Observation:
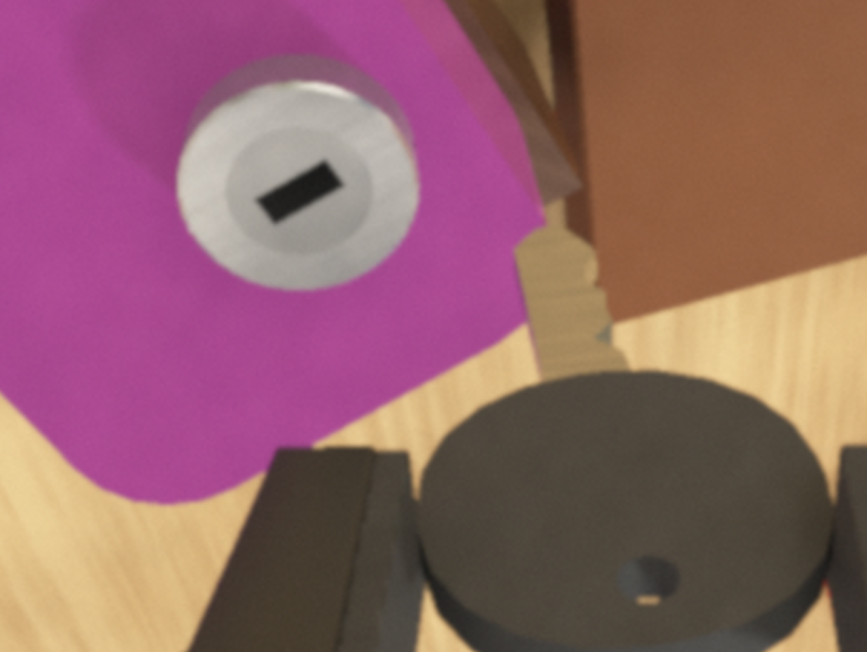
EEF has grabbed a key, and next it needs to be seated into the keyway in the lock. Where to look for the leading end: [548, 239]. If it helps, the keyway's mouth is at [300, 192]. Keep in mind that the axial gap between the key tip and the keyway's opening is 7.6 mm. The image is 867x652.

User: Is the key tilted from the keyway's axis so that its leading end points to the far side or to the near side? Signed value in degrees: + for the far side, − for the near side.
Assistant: -1

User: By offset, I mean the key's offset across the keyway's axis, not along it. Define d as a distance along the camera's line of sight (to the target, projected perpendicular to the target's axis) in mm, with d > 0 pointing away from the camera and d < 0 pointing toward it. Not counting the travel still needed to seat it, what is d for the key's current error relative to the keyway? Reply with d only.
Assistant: 4

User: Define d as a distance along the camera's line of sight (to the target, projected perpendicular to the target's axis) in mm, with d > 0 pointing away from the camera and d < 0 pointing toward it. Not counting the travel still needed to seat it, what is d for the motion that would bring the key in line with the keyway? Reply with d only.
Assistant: -4

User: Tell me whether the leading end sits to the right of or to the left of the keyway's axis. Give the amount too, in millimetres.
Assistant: 21 mm right

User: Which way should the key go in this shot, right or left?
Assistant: It should go left.

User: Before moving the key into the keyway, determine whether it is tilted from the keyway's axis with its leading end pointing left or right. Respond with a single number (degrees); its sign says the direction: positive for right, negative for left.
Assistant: -1

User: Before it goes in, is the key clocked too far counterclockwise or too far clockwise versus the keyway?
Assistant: clockwise

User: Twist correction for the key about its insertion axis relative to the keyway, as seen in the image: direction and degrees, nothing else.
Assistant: counterclockwise 27°
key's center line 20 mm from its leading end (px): [585, 372]
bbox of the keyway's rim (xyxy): [253, 158, 345, 225]
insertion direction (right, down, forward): [-0.19, -0.47, 0.86]
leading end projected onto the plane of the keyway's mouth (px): [537, 199]
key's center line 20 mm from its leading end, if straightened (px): [582, 368]
